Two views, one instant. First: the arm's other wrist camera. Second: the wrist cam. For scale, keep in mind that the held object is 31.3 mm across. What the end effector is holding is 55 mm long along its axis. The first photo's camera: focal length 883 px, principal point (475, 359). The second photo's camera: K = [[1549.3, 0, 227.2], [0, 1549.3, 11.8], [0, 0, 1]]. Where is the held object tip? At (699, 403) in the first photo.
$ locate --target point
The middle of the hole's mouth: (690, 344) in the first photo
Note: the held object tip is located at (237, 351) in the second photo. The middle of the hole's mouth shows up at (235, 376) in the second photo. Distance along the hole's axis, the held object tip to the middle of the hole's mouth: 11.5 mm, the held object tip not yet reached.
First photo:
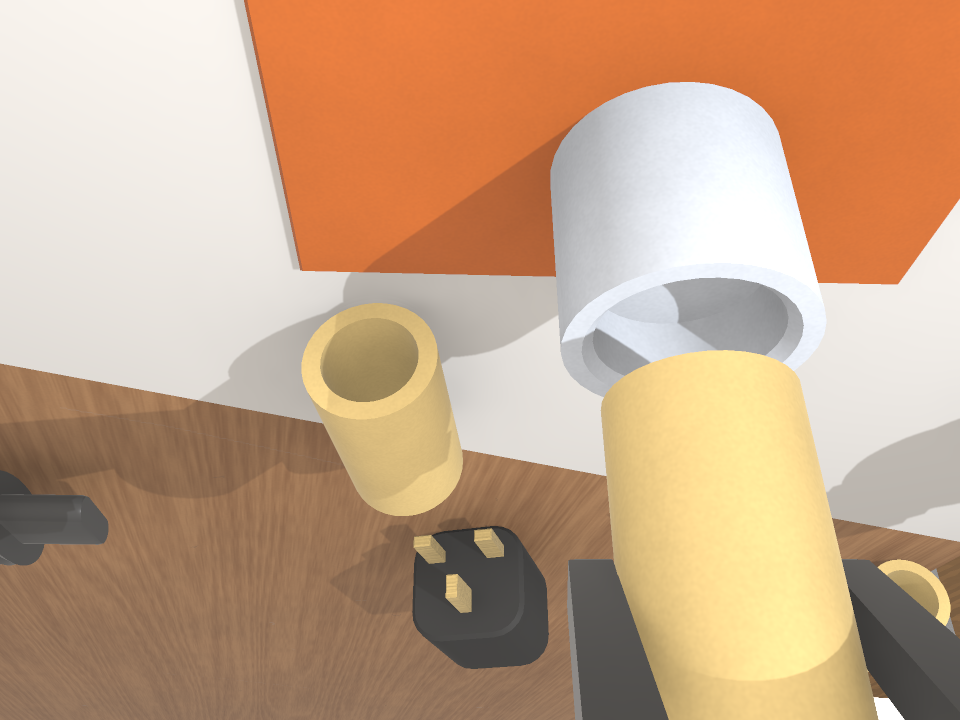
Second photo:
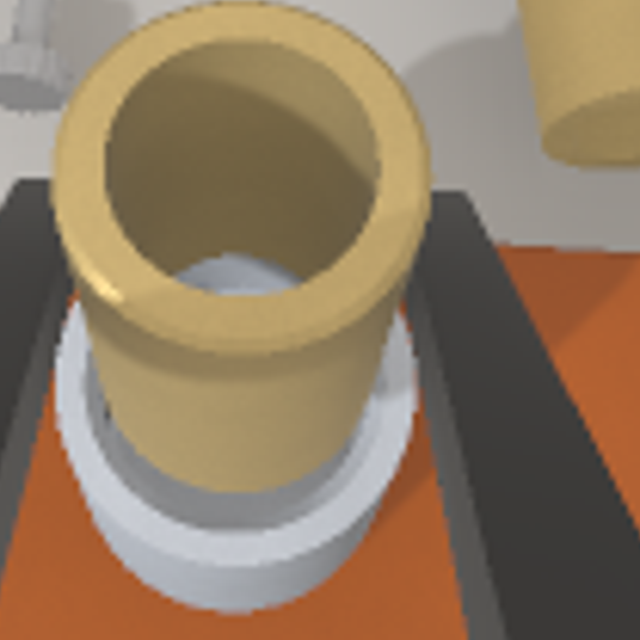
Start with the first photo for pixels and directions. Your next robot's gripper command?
It's lined up and straight, so guide it straight in.
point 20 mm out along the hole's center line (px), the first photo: (707, 451)
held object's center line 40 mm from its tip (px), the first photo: (739, 660)
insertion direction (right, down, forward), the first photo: [0.00, -0.84, 0.54]
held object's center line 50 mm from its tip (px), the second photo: (241, 186)
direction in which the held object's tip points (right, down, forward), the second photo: [0.00, 0.47, 0.88]
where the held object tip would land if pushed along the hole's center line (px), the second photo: (236, 377)
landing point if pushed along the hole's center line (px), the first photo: (689, 343)
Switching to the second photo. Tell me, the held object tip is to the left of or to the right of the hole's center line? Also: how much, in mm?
right, 0.1 mm
